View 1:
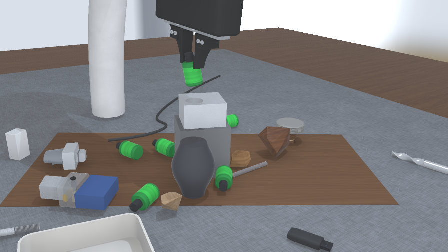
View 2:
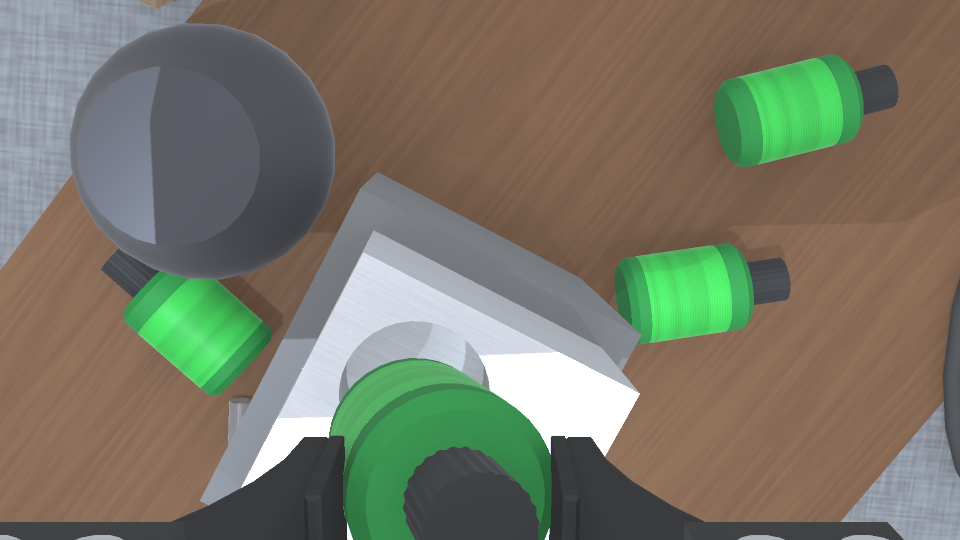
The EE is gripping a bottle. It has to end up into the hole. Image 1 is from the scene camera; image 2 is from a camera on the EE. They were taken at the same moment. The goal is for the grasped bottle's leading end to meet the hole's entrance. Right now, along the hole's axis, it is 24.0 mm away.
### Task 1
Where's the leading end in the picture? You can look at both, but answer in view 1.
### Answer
(194, 84)
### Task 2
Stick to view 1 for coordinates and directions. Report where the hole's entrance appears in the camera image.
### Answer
(194, 100)
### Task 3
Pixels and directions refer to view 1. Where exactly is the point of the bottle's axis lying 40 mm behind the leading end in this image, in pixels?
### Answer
(189, 57)
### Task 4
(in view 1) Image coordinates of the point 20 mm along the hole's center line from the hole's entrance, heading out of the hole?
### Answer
(194, 87)
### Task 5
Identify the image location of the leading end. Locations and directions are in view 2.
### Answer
(411, 439)
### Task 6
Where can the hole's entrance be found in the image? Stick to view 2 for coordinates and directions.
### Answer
(414, 395)
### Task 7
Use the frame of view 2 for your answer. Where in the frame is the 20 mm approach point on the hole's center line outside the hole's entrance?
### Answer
(414, 431)
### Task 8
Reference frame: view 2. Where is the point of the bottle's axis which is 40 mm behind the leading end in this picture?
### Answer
(468, 515)
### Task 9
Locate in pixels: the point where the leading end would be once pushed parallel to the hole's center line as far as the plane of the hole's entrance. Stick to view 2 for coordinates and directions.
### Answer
(412, 395)
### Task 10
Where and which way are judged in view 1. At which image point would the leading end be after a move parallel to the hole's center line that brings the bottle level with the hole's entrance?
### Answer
(194, 100)
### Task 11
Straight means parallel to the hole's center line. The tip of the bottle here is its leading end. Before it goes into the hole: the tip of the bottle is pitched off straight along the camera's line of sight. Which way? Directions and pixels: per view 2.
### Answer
Away from the lens
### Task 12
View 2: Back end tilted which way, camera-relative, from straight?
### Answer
Toward the camera.
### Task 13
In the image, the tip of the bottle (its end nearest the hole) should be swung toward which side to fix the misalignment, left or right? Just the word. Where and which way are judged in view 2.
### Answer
right
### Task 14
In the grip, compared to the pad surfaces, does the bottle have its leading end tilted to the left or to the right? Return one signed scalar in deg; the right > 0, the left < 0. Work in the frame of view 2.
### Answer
-13
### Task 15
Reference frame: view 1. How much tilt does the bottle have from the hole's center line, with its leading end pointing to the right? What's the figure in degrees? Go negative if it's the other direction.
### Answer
11
